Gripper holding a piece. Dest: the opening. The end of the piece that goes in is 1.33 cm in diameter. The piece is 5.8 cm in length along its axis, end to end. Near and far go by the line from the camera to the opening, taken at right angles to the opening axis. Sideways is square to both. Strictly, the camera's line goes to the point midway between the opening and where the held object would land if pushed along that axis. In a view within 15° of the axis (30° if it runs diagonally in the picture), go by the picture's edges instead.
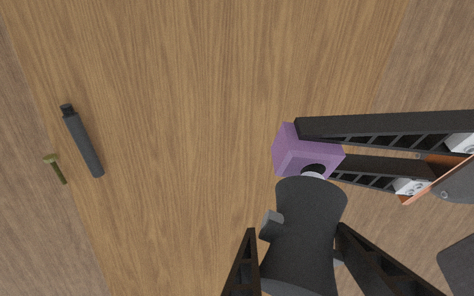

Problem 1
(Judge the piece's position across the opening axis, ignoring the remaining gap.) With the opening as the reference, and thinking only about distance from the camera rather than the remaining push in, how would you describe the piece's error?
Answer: Further from the camera than the target
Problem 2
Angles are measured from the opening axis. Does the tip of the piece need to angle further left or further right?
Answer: Further left
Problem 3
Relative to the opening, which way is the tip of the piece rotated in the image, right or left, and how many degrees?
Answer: Right, 19 degrees
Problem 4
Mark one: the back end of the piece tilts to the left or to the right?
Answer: left
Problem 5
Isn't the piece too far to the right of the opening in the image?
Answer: No
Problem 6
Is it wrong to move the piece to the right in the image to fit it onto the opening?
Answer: No
